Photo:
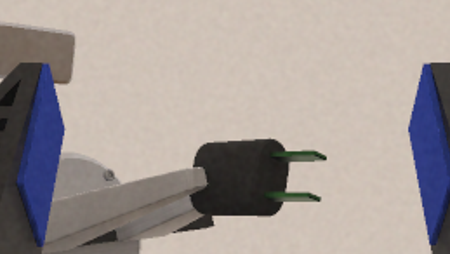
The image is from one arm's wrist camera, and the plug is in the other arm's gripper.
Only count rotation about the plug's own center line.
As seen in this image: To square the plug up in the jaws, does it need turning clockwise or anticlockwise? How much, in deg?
anticlockwise, 18°
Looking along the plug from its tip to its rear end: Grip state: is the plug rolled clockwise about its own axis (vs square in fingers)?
yes
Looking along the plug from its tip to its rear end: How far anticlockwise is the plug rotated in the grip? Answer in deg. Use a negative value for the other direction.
-18
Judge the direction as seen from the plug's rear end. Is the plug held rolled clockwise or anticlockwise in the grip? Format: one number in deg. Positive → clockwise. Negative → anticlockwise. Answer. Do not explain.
-18
